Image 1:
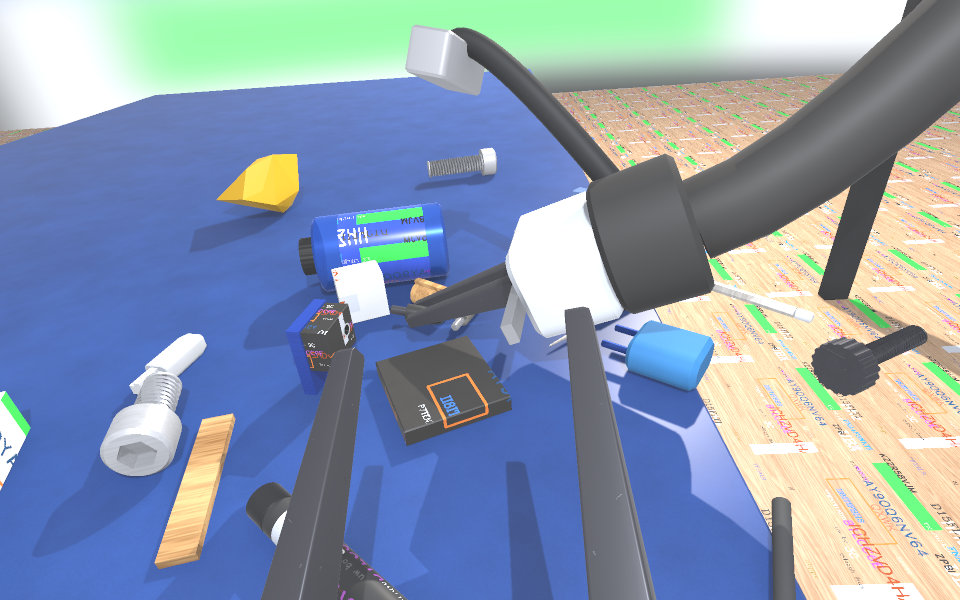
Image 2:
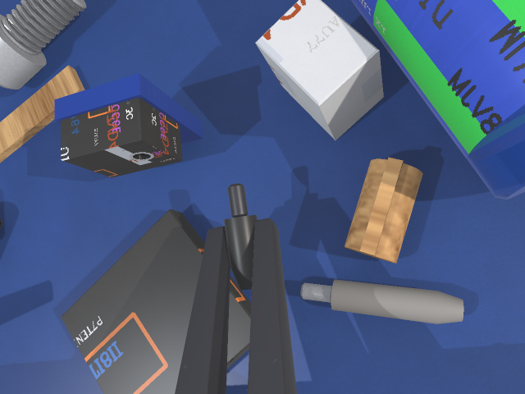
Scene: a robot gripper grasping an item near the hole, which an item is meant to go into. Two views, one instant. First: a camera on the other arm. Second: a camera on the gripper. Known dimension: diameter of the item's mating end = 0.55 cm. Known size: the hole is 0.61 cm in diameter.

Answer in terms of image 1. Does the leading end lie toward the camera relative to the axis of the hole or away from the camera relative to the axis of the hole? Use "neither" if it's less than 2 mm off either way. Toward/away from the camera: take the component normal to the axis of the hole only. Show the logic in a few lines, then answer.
Image 1: leading end at [391, 309], hole at [346, 329]
Image 2: leading end at [235, 184], hole at [141, 156]
Let g be the gap along the axis, d the offset away from image 1's camera, and s the offset downward in image 1
s ≈ -13.9 mm
In image 1 it looks 26.2 mm out along the axis: 0.9 g + 0.43 d + 0.01 s = 26.2
In image 2 it looks 29.0 mm across the axis (right is positive): 1.0 d - 0.01 s = 29.0
Solving: g = 15.5 mm, d = 28.9 mm
Final answer: Away
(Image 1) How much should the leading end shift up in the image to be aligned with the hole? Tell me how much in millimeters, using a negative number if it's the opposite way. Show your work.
Leading end at [391, 309], hole at [346, 329]
Gap along the axis ≈ 15.5 mm
Pushed straight in, it lands at [368, 308]
Its miss has a component of 22.7 px up in the image
Scale that way ≈ 1.64 px/mm
Offset = 22.7 / 1.64 = 13.8 mm
Final answer: -13.8
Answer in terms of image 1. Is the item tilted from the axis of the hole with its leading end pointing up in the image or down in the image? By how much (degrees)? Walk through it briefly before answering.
Leading end at [391, 309]
10 mm back along its center line: [406, 311]
If it were straight, that would be at [406, 309]
The difference has a component of 1.9 px down in the image
At about 1.59 px/mm, that's 1.9 / 1.59 = 1.2 mm
Its back end leans asin(1.2 / 10) = 7° that way, so its leading end points up in the image
Final answer: Up, 7°
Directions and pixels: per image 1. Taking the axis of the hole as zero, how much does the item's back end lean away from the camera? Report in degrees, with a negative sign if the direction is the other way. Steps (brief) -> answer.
Leading end at [391, 309]
10 mm back along its center line: [406, 311]
If it were straight, that would be at [406, 309]
The difference has a component of 0.3 px away from the camera
At about 0.53 px/mm, that's 0.3 / 0.53 = 0.6 mm
Its back end leans asin(0.6 / 10) = 3° that way, so its leading end points toward the camera
Final answer: 3
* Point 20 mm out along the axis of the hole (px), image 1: [379, 331]
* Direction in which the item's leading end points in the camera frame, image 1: [-0.98, -0.16, 0.14]
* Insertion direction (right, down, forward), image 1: [-0.98, -0.04, 0.20]
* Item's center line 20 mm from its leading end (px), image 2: [244, 245]
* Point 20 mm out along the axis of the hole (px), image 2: [145, 212]
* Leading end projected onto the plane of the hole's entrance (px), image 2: [230, 140]
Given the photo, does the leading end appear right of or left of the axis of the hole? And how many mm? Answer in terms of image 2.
Right, 30.3 mm
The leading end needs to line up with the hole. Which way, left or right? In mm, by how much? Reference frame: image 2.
Left, 30.3 mm
